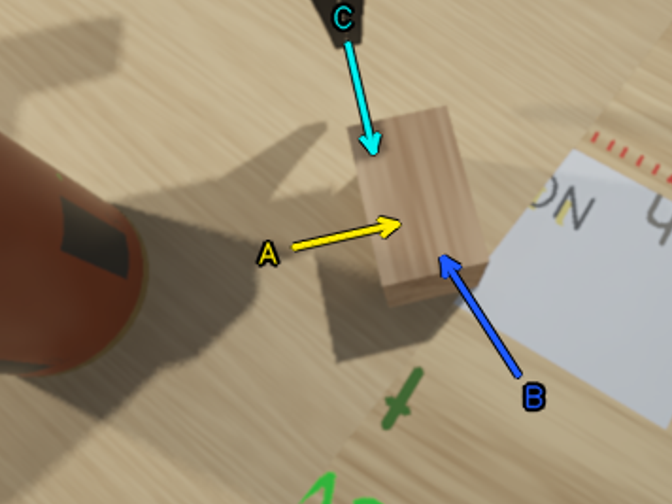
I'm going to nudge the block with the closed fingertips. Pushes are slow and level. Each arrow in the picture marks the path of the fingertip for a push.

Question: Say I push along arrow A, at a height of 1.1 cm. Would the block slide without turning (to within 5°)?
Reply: Yes
